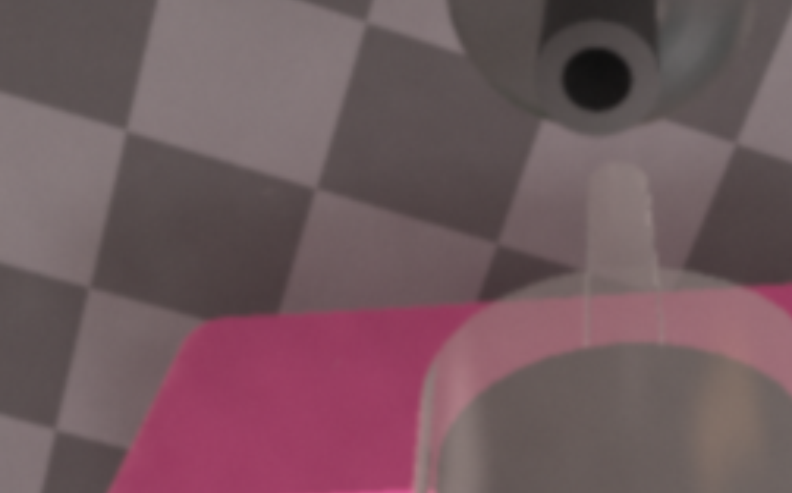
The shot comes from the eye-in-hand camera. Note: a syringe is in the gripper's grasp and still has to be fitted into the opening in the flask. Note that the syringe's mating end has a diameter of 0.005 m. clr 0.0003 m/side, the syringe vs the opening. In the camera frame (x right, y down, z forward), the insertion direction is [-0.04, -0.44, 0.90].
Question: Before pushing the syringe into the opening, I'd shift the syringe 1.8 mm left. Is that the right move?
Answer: Not yet. Swing the syringe's tail end 3° left and 15° to the near side, pivoting on its tip. Then make that move, and guide it straight in.
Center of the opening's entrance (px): (597, 79)
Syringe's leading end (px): (617, 183)
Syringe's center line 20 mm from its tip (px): (627, 409)
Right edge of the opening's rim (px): (632, 81)
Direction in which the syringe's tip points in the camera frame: [-0.07, -0.66, 0.75]
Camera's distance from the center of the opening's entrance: 12.0 cm
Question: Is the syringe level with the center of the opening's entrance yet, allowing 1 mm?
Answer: No
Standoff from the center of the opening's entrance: 17.4 mm
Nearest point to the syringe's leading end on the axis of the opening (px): (591, 178)
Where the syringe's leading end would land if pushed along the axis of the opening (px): (619, 84)
